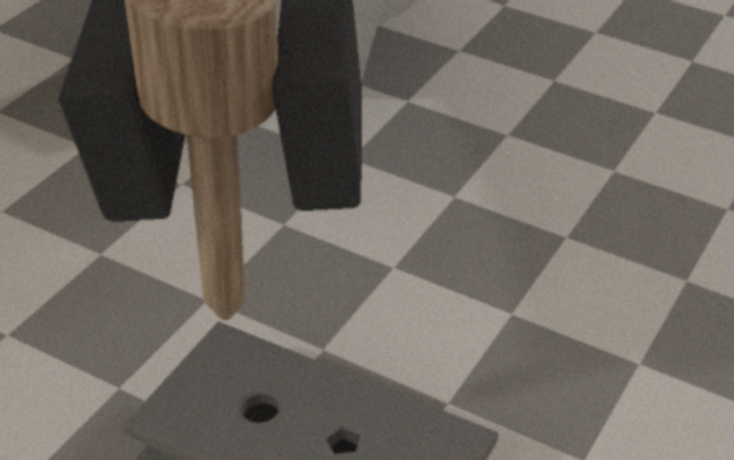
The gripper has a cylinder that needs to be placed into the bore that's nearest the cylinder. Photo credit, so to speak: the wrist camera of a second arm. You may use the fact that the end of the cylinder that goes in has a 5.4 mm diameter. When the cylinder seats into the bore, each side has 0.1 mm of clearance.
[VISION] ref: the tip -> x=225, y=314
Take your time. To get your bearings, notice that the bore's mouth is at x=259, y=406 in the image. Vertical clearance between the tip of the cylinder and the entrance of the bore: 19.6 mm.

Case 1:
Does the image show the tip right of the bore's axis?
no
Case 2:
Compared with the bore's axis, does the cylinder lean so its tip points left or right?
left
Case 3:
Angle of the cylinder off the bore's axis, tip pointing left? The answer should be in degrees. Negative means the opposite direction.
5
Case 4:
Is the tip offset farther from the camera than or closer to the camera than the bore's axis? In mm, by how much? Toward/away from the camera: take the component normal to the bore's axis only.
0.9 mm closer
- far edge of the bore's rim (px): x=257, y=392
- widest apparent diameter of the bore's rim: 39 px
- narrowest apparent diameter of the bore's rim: 29 px
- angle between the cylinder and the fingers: 90°
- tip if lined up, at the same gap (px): x=242, y=307
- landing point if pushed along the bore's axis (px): x=245, y=413
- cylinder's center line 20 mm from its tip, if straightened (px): x=200, y=183
